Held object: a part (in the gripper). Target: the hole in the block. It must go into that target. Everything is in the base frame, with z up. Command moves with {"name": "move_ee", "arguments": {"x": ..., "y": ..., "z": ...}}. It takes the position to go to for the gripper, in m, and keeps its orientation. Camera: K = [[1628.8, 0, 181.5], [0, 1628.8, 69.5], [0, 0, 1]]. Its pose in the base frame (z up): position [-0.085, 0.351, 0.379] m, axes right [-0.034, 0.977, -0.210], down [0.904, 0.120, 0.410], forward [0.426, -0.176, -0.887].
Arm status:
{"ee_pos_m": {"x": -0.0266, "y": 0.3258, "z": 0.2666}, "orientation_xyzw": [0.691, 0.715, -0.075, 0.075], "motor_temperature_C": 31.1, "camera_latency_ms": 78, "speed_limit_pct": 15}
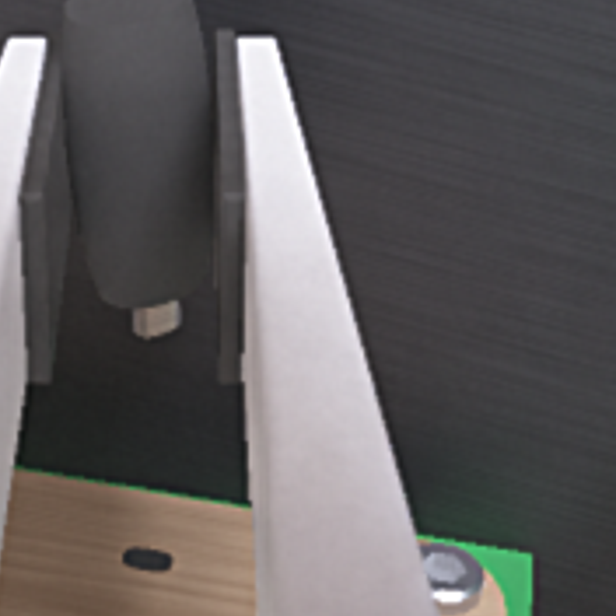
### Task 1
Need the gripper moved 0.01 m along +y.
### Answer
{"name": "move_ee", "arguments": {"x": -0.0266, "y": 0.3358, "z": 0.2666}}
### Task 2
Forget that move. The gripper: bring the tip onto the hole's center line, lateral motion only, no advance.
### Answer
{"name": "move_ee", "arguments": {"x": -0.0266, "y": 0.3266, "z": 0.2713}}
